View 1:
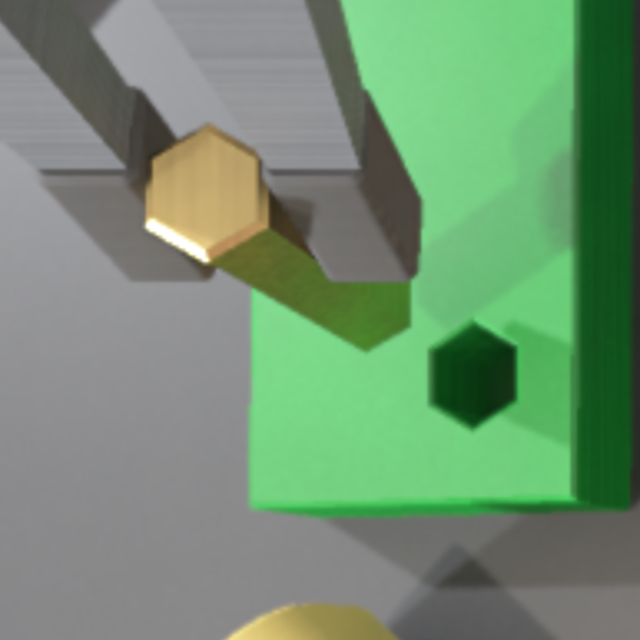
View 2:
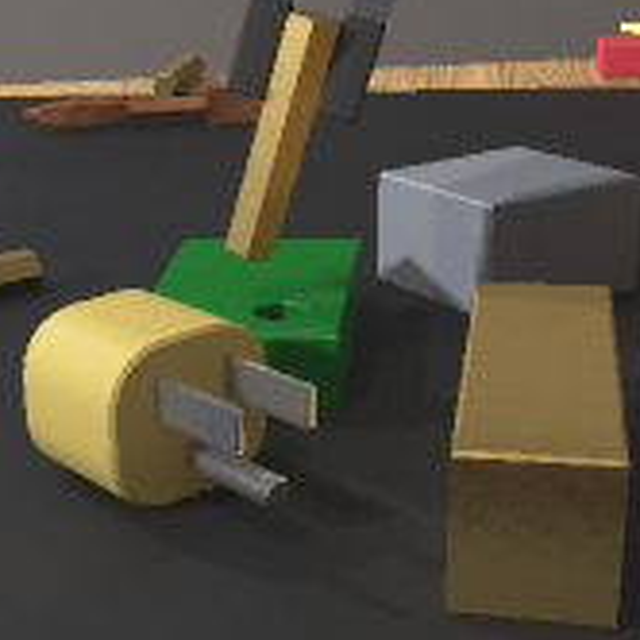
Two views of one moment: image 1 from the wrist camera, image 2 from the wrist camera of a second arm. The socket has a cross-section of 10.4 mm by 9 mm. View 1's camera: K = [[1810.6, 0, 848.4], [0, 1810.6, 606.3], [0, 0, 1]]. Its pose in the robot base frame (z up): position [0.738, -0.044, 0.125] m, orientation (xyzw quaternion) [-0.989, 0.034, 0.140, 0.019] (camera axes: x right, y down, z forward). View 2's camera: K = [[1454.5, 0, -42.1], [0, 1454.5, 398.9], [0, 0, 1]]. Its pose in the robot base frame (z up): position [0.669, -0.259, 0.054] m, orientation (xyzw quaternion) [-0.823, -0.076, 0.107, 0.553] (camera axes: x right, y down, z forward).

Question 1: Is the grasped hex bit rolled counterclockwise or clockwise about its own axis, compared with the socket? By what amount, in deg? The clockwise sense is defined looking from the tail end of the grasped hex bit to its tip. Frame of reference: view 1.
0 degrees

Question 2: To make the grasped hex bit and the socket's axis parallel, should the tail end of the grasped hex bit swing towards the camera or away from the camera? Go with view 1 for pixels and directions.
away

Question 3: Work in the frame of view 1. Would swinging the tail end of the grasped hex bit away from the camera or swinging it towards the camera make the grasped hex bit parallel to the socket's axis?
away

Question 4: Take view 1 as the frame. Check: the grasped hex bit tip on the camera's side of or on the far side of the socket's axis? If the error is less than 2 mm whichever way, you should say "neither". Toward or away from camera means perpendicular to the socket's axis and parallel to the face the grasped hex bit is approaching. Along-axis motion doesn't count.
far side

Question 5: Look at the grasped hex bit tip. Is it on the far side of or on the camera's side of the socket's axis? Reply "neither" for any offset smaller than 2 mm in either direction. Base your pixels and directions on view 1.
far side

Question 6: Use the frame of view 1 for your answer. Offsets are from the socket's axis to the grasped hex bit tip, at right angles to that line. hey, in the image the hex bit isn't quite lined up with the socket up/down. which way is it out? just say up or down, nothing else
up

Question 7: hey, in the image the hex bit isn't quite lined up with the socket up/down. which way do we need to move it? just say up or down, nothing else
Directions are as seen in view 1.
down
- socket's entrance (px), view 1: (473, 374)
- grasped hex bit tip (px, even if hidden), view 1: (367, 301)
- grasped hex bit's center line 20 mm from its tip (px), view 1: (302, 256)
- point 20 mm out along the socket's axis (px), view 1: (361, 339)
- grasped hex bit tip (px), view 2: (249, 252)
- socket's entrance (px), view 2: (280, 310)
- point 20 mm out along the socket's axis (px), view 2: (279, 199)
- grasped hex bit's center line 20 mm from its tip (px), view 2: (279, 145)
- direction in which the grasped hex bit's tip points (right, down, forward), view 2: [-0.17, 0.87, 0.45]
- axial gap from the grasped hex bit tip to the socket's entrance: 9 mm
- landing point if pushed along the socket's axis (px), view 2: (250, 300)
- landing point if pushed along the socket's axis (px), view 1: (416, 319)
